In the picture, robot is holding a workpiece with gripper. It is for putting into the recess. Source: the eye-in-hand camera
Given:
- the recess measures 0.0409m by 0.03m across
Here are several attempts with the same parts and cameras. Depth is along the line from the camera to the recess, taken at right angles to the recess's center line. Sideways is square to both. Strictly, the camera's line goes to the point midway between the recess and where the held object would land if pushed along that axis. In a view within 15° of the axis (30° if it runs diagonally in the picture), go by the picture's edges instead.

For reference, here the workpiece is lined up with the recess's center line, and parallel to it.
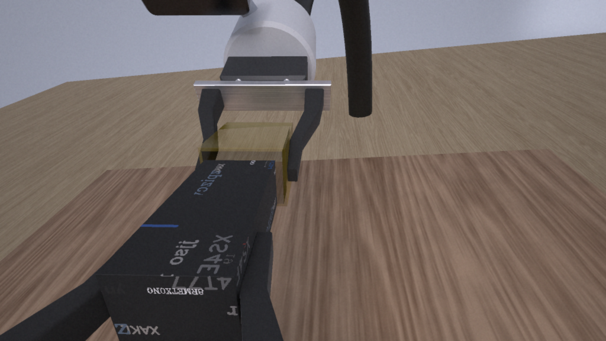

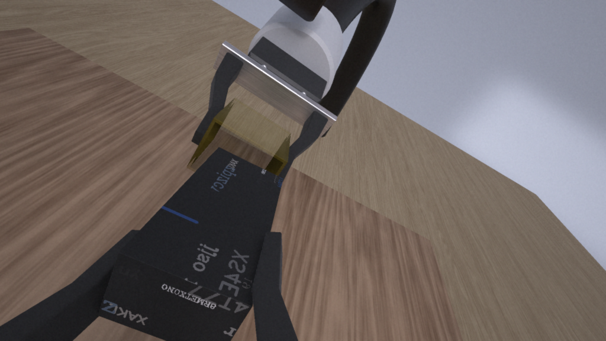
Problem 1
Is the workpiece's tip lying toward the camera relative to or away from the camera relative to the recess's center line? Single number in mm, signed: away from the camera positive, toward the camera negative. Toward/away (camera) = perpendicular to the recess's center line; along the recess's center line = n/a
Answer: 1.5
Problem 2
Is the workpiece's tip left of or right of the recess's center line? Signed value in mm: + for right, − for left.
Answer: 6.2
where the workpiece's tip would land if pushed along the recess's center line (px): (246, 171)
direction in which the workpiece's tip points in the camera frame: [0.03, -0.39, 0.92]
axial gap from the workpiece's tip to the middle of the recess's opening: 12.9 mm

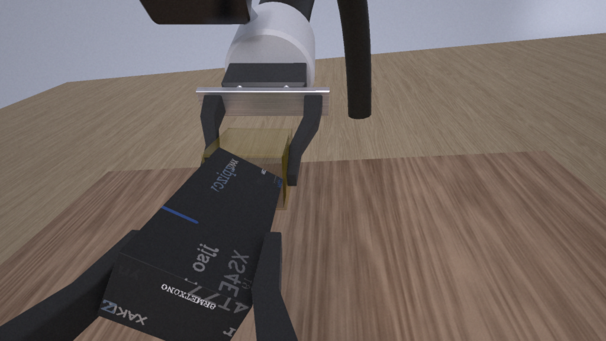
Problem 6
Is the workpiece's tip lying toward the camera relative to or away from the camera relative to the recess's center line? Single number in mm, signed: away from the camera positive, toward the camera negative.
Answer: -4.7
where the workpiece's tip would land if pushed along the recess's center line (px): (245, 175)
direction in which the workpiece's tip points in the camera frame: [0.03, -0.39, 0.92]
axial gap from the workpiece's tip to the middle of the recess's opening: 9.0 mm

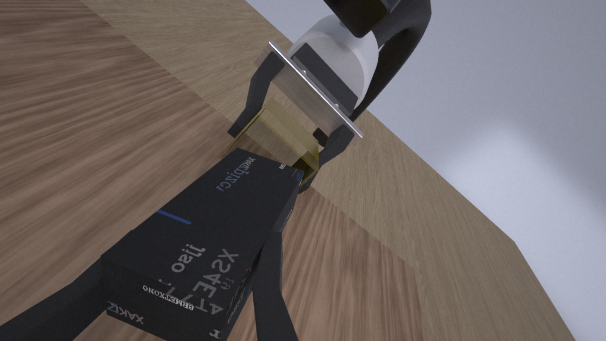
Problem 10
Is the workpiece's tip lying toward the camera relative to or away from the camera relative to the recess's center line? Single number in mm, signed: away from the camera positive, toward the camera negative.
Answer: 2.3
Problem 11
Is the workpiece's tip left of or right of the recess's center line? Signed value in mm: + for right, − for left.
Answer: 1.7
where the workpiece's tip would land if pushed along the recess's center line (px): (270, 168)
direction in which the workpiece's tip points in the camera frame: [0.24, -0.42, 0.88]
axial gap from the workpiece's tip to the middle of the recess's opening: 14.6 mm

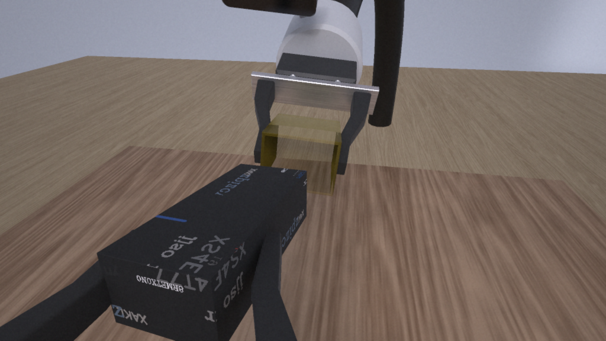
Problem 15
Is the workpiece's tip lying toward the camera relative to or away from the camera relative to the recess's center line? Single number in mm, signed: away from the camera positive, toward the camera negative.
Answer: 7.5
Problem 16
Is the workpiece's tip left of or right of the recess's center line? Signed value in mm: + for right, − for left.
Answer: -7.9
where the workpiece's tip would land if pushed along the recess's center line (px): (281, 171)
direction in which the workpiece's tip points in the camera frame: [0.29, -0.32, 0.90]
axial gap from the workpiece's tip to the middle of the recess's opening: 23.7 mm

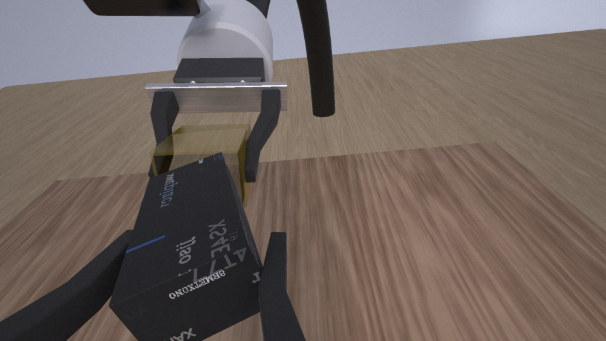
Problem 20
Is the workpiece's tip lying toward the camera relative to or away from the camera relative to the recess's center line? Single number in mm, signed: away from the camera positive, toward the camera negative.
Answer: -0.1
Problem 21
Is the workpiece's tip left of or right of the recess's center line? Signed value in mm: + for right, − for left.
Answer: -0.5
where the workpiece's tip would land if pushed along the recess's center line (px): (199, 181)
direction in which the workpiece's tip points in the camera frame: [-0.34, -0.36, 0.87]
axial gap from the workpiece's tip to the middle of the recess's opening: 5.3 mm

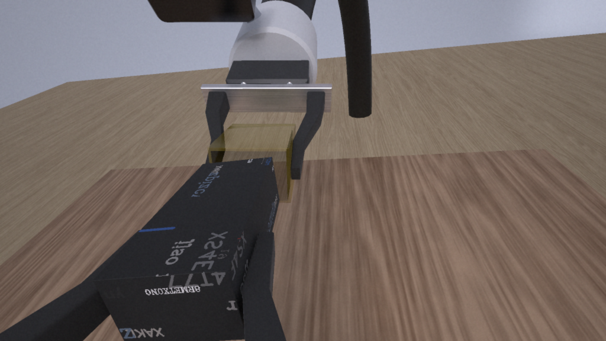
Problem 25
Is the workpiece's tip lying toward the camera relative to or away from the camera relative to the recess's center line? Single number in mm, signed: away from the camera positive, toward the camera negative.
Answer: -2.4
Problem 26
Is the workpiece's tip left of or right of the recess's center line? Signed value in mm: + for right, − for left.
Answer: -2.4
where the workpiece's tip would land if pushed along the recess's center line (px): (248, 171)
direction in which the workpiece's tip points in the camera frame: [0.03, -0.39, 0.92]
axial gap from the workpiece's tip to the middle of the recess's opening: 14.4 mm

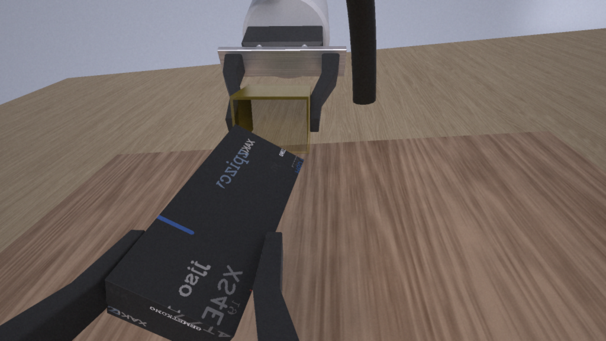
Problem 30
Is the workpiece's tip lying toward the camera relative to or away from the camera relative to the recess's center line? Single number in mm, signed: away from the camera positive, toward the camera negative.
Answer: 7.0
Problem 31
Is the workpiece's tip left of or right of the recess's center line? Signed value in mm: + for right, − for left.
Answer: 3.4
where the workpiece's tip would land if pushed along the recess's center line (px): (271, 139)
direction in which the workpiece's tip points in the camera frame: [0.23, -0.61, 0.76]
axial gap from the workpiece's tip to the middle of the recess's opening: 32.2 mm
